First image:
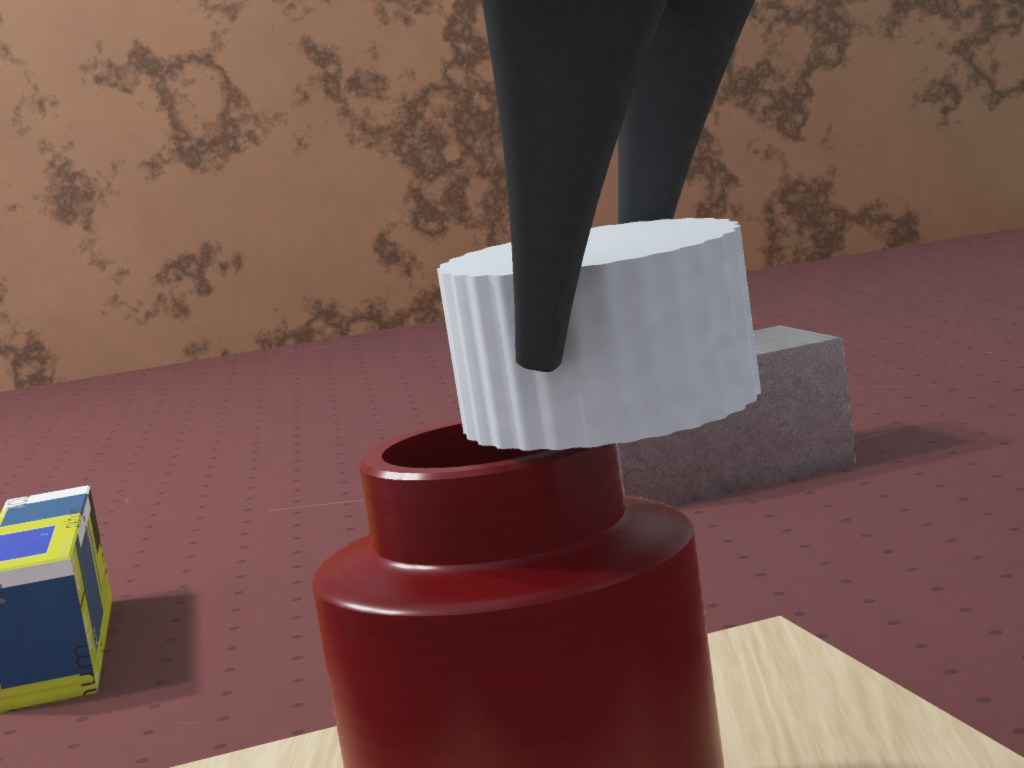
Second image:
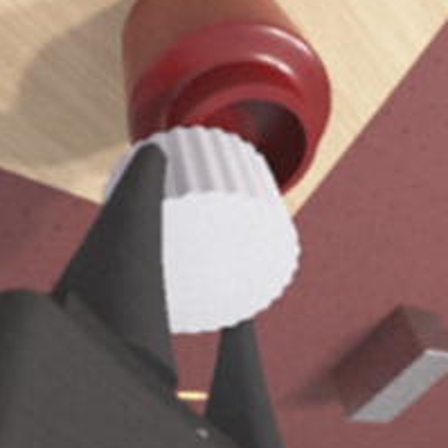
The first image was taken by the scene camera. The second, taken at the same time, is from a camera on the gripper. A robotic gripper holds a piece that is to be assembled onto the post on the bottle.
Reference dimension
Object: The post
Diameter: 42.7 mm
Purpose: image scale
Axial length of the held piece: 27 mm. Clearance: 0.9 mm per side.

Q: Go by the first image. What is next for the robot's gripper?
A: Shift the piece 21 mm left and 2 mm away from the camera. Then slide it straight on.

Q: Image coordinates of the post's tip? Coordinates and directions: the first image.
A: x=485, y=440

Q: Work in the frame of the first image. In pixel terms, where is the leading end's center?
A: x=611, y=408

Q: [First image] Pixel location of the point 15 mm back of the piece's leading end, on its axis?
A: x=598, y=319

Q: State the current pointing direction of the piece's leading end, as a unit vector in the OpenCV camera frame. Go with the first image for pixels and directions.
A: [0.15, 0.97, 0.20]

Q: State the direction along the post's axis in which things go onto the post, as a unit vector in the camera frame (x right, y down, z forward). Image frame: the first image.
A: [0.14, 0.97, 0.18]

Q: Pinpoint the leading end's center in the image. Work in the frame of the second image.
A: x=187, y=201

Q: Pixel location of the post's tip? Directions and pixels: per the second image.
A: x=247, y=154

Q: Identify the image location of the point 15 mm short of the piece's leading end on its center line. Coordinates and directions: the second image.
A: x=195, y=237

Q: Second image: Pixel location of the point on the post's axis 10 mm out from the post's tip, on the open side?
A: x=255, y=175

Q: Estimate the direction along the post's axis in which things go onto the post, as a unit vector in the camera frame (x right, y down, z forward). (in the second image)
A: [-0.25, -0.57, 0.78]

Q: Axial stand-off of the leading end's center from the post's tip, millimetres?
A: 3 mm

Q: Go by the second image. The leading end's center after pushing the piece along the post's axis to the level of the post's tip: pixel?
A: x=186, y=195

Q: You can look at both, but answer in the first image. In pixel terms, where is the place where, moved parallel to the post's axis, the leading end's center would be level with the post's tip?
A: x=613, y=424
